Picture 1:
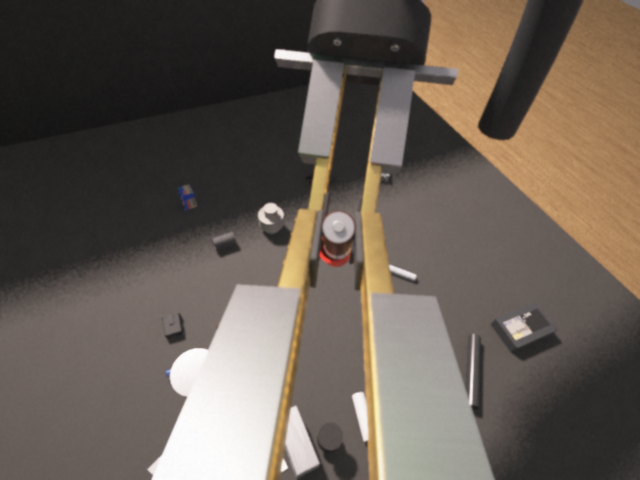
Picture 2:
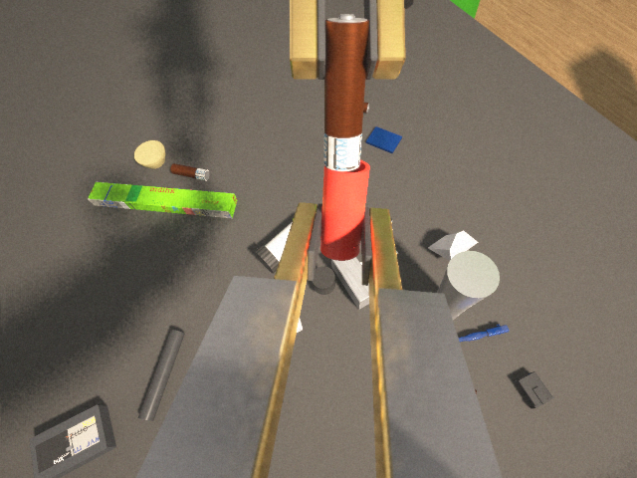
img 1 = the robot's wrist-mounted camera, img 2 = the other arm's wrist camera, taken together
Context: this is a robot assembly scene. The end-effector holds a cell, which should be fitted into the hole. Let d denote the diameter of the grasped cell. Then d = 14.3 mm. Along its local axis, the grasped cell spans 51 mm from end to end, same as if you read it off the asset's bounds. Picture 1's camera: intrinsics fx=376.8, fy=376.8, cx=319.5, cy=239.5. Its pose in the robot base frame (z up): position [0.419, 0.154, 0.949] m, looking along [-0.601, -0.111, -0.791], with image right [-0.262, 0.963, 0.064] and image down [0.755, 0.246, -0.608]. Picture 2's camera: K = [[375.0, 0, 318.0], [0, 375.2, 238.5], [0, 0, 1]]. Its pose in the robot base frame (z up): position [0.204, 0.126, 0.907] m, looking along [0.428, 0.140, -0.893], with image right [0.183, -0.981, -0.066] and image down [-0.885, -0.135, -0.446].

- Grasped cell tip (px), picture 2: (341, 164)
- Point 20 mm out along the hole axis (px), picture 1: (331, 242)

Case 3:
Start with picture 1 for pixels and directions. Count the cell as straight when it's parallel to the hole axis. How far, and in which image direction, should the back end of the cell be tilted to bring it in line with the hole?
3° to the left

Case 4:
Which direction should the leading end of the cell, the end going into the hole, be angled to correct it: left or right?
right
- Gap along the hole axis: 0.6 mm
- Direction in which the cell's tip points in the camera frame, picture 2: [0.00, 0.81, 0.58]
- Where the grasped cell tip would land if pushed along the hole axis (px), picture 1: (337, 246)
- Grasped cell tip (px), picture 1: (337, 246)
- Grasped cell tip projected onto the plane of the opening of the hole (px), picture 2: (341, 165)
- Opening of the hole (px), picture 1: (333, 246)
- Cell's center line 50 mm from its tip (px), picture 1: (338, 227)

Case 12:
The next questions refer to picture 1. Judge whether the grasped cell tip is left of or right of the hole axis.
Right

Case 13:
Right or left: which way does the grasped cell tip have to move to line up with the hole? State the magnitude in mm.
Left, 2.1 mm
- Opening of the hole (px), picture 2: (347, 165)
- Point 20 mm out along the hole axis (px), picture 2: (351, 114)

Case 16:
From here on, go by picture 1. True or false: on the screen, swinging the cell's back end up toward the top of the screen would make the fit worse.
True

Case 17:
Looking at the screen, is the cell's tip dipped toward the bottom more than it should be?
Yes
